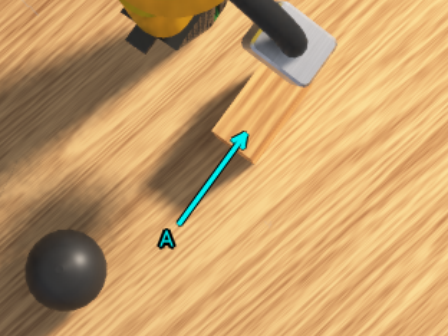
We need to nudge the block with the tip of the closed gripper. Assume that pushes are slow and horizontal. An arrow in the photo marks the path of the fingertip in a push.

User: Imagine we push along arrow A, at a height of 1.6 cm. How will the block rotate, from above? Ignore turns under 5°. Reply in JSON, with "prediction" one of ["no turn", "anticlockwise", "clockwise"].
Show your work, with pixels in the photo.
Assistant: The push goes from (179, 223) to (244, 134).
In the photo, it goes mostly up.
The center of mass is at (263, 108).
The push's line passes through the center of mass.
Pushing up, through the center of mass, slides it with almost no turn.
Answer: {"prediction": "no turn"}
